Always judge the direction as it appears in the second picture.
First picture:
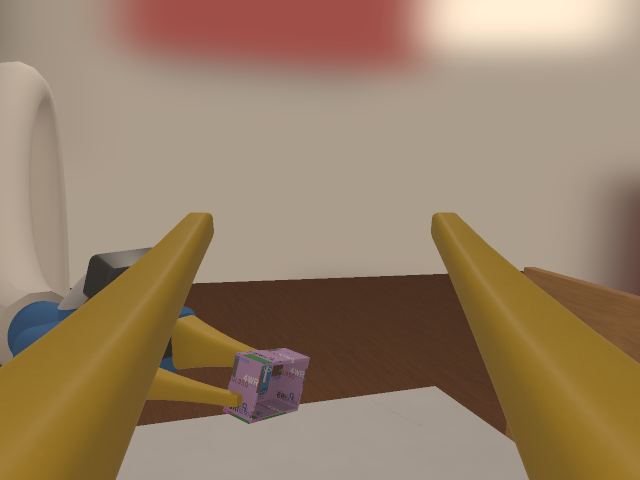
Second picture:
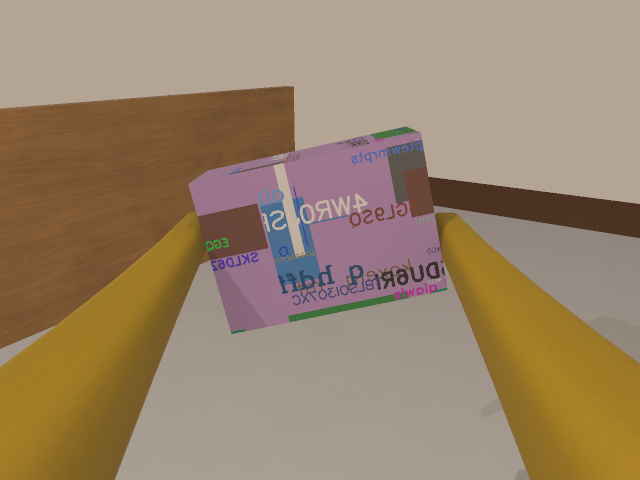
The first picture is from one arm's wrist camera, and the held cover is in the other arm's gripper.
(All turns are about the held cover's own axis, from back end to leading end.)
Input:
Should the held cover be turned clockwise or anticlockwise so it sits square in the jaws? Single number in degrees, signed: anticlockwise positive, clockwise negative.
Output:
-12.4

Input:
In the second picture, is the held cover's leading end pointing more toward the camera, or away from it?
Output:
away
